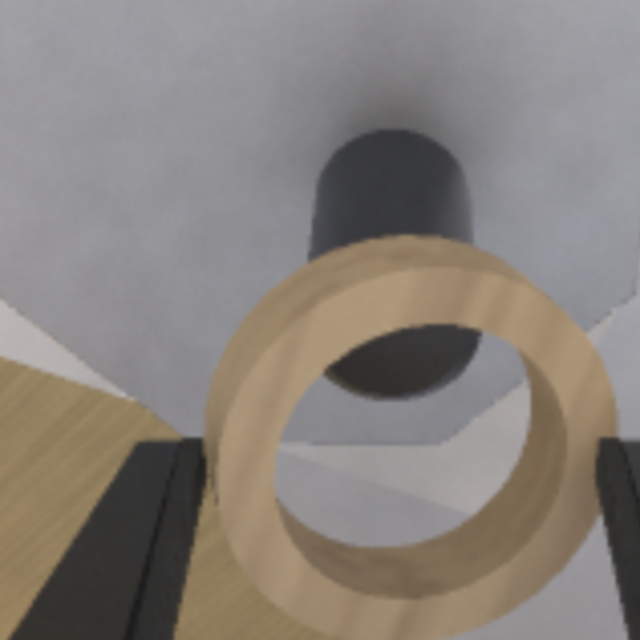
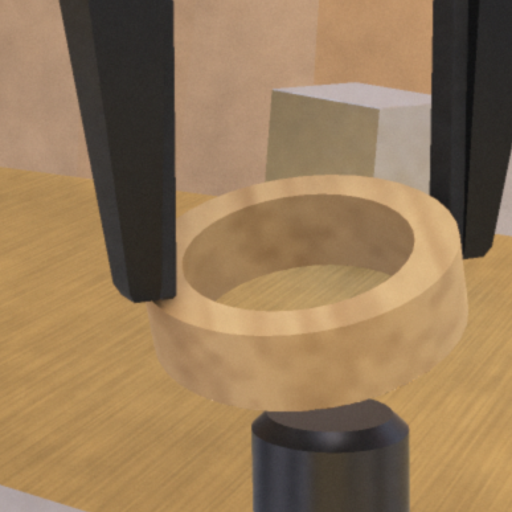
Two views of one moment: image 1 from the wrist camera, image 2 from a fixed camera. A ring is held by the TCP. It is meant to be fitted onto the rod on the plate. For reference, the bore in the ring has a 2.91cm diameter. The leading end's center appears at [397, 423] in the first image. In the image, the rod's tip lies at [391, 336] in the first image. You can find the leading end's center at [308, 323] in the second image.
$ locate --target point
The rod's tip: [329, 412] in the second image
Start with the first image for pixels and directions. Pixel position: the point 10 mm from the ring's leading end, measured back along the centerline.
[422, 464]
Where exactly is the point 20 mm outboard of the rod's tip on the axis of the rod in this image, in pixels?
[390, 445]
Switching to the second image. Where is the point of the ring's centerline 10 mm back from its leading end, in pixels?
[297, 255]
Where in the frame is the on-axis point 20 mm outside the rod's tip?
[326, 258]
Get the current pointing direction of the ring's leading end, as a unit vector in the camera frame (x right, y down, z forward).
[0.22, 0.89, 0.40]
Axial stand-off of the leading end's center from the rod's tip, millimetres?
11 mm
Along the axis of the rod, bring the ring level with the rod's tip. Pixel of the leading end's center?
[309, 404]
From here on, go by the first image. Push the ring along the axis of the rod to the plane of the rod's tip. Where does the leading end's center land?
[397, 366]
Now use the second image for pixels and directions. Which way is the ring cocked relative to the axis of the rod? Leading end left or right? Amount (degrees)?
7° right
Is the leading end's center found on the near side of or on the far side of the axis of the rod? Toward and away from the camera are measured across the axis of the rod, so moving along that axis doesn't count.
Far side
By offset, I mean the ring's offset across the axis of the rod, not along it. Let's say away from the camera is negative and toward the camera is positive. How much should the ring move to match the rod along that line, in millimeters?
+3 mm
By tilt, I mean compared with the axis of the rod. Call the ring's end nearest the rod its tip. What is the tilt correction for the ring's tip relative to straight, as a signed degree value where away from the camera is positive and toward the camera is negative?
-17°
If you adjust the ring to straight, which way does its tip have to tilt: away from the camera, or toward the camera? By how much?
Toward the camera, 17 degrees
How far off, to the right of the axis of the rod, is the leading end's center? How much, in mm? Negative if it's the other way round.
-2
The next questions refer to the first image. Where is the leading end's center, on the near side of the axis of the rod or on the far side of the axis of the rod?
Far side
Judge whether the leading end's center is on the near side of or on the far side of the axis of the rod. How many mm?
4 mm to the far side
